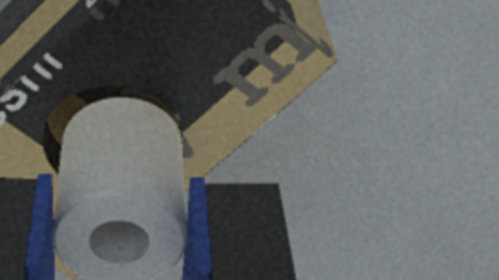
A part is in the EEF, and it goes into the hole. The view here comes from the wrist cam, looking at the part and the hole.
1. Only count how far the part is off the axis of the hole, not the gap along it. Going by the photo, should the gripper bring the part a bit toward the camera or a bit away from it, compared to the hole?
A bit away from the camera, 1.3 mm.
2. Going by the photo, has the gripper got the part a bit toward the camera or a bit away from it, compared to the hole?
A bit toward the camera, 1.3 mm.
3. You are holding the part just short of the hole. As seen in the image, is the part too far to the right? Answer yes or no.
Yes
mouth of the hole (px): (112, 143)
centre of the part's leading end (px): (122, 145)
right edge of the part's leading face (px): (181, 147)
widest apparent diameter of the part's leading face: 119 px
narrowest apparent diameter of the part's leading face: 92 px
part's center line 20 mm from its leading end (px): (119, 225)
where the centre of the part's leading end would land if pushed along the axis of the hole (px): (122, 137)
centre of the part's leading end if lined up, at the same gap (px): (111, 151)
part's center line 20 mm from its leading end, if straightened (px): (120, 225)
